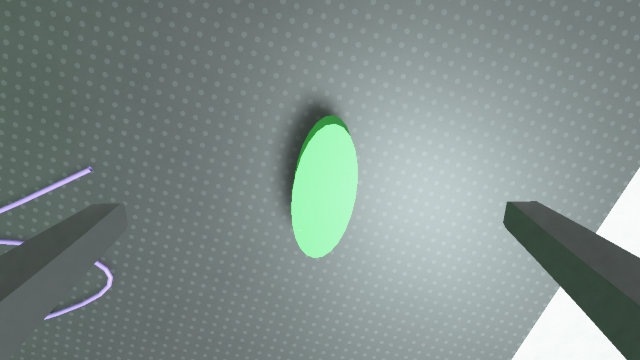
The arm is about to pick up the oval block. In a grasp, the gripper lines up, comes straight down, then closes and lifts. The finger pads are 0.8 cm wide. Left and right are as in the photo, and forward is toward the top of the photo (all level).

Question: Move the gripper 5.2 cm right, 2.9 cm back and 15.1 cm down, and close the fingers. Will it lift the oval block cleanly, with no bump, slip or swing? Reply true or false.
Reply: false
